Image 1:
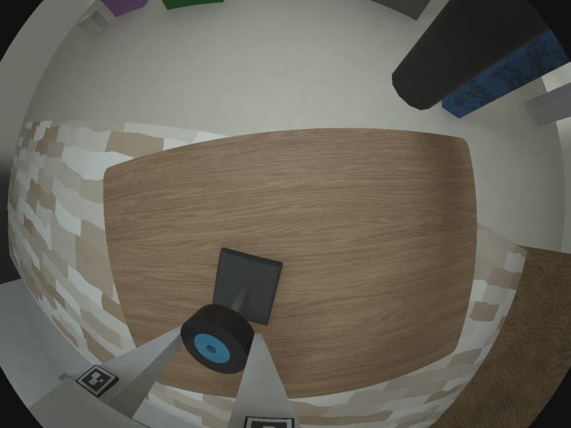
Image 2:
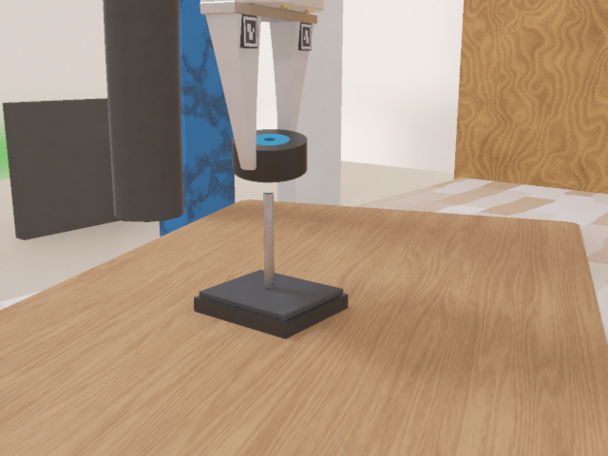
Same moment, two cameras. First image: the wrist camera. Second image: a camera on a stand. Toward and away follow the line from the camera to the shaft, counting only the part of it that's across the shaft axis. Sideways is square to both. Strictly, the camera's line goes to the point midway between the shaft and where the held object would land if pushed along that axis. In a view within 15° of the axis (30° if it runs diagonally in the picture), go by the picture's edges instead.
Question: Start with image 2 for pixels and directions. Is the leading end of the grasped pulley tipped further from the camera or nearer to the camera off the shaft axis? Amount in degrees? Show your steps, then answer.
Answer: If it were straight, the grasped pulley would be seen about 81° from end-on
It's seen about 71° from end-on
Its back end leans 81 - 71 = 10° nearer to the camera, so its leading end points further from the camera
Answer: 10° further
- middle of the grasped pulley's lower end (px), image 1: (224, 331)
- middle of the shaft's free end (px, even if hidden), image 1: (229, 320)
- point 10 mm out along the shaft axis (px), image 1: (225, 327)
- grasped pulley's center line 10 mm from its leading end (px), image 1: (218, 340)
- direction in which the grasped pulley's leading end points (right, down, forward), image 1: [0.17, -0.09, 0.98]
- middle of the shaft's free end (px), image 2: (268, 192)
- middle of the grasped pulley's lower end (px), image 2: (270, 170)
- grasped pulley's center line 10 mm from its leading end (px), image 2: (269, 154)
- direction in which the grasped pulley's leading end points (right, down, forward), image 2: [0.00, 0.91, 0.41]
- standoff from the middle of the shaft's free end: 13.7 mm
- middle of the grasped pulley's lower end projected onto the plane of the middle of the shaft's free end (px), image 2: (270, 192)
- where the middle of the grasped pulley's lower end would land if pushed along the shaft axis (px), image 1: (229, 322)
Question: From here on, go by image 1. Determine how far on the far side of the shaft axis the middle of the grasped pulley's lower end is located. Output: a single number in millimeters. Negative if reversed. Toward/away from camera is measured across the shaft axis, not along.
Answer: 1.2
